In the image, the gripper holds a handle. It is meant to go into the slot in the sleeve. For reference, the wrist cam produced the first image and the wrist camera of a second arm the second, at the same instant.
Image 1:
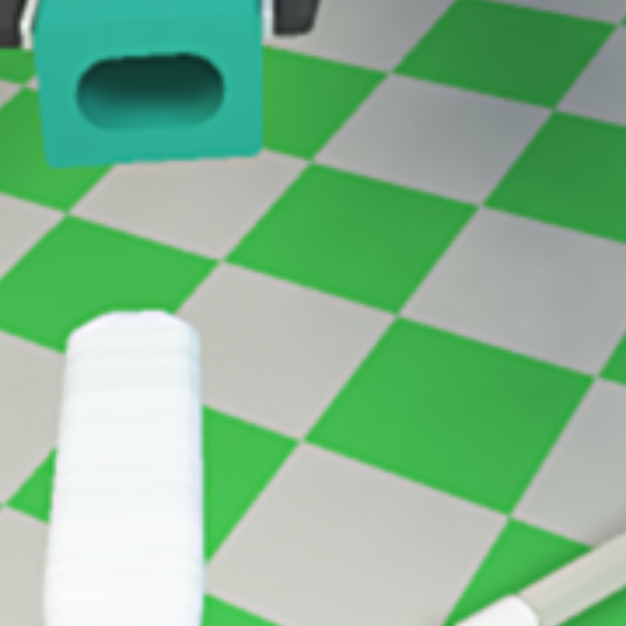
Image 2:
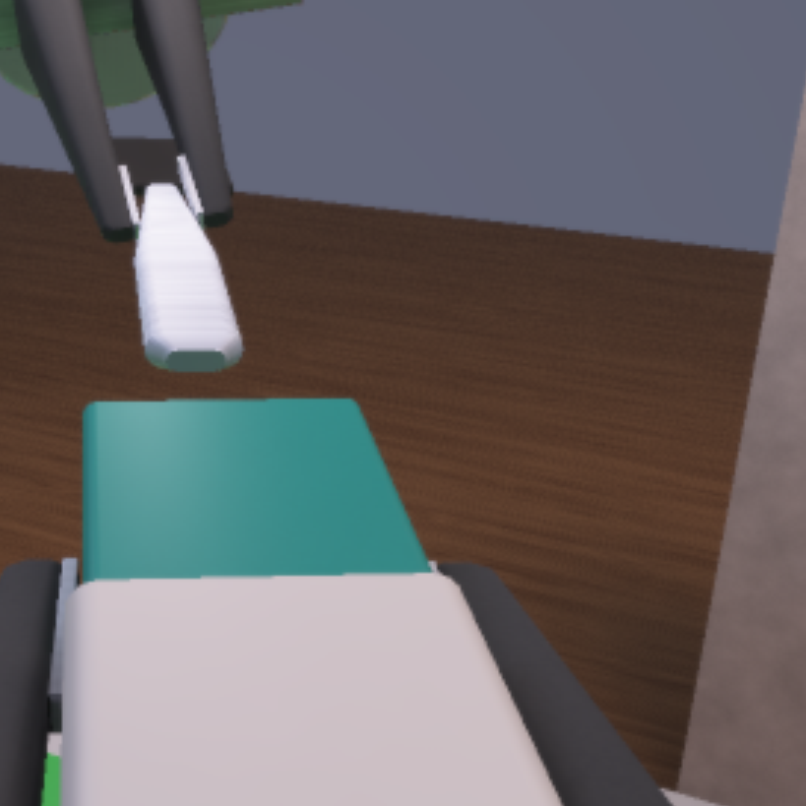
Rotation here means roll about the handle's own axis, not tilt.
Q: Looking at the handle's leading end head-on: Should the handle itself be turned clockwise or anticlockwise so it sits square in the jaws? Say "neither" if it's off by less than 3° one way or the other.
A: anticlockwise
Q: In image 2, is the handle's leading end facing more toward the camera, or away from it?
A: toward
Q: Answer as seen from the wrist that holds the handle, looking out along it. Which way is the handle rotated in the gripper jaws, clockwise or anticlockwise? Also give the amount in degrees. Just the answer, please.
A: anticlockwise, 9°
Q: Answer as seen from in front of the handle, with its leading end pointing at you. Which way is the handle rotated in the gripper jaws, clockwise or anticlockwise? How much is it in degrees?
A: clockwise, 9°
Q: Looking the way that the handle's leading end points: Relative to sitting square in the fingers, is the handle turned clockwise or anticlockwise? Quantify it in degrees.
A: anticlockwise, 9°
